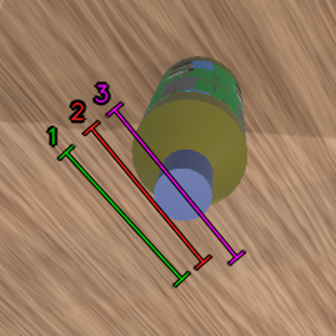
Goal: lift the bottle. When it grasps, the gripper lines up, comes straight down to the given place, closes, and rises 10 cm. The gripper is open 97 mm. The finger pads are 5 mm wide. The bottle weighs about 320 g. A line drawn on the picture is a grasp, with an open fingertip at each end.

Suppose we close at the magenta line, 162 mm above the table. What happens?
It's held firmly, and lifts cleanly.
